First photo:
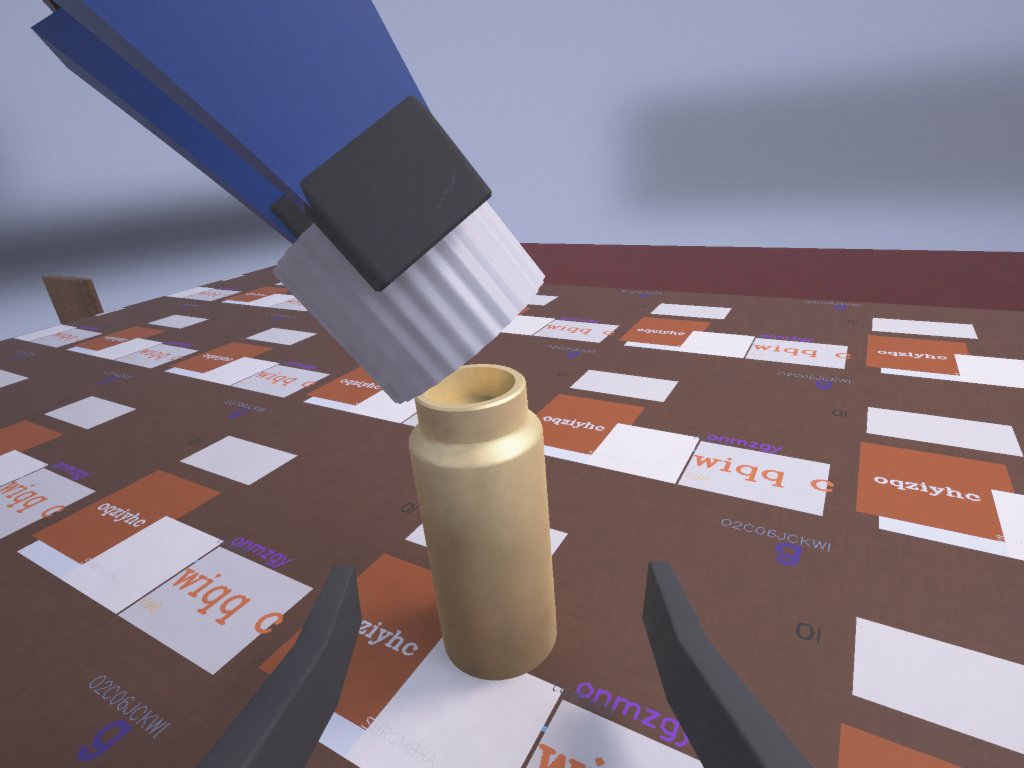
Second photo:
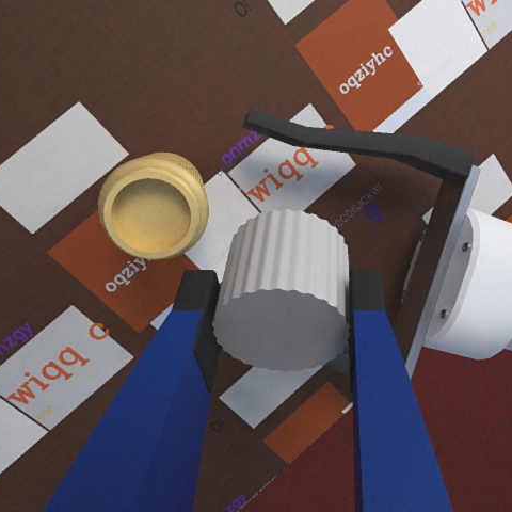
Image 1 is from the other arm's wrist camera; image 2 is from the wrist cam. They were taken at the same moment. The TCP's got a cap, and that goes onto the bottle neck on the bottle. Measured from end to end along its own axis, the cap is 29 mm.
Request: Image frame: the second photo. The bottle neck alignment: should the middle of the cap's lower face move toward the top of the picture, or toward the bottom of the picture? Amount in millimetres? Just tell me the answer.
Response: up, 9.7 mm
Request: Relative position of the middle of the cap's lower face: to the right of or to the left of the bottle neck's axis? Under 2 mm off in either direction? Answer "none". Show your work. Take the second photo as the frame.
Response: Leading end at (289, 255), bottle neck at (151, 216)
Gap along the axis ≈ 27.1 mm
Pushed straight on, it lands at (274, 237)
Its miss has a component of 121.2 px right
Scale that way ≈ 3.0 px/mm
Offset = 121.2 / 3.0 = 40.4 mm
So: right
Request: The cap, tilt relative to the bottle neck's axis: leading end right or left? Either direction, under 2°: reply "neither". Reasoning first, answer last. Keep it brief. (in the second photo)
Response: Leading end at (289, 255)
20 mm back along its center line: (284, 306)
If it were straight, that would be at (304, 272)
The difference has a component of 18.2 px left
At about 3.68 px/mm, that's 18.2 / 3.68 = 4.9 mm
Its back end leans asin(4.9 / 20) = 14° that way, so its leading end points right
So: right
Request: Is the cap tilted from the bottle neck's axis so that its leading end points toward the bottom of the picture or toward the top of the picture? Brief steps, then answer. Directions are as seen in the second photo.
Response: Leading end at (289, 255)
20 mm back along its center line: (284, 306)
If it were straight, that would be at (304, 272)
The difference has a component of 36.0 px toward the bottom of the picture
At about 3.56 px/mm, that's 36.0 / 3.56 = 10.1 mm
Its back end leans asin(10.1 / 20) = 30° that way, so its leading end points toward the top of the picture
So: up
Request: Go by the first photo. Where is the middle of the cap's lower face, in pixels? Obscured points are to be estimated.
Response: (468, 336)
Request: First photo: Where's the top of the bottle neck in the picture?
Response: (469, 384)
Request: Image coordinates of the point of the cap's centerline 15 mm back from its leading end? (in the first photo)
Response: (412, 272)
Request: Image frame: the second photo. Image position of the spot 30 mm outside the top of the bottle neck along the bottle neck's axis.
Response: (142, 232)
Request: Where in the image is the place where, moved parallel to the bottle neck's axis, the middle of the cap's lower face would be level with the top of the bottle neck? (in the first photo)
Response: (483, 464)
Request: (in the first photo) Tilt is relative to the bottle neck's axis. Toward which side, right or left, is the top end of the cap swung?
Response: left
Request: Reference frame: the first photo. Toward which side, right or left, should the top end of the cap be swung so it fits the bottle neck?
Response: right
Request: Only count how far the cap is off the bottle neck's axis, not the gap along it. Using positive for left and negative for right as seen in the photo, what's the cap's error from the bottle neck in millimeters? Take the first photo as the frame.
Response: -0.9 mm
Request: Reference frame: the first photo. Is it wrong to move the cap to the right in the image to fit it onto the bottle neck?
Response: Yes
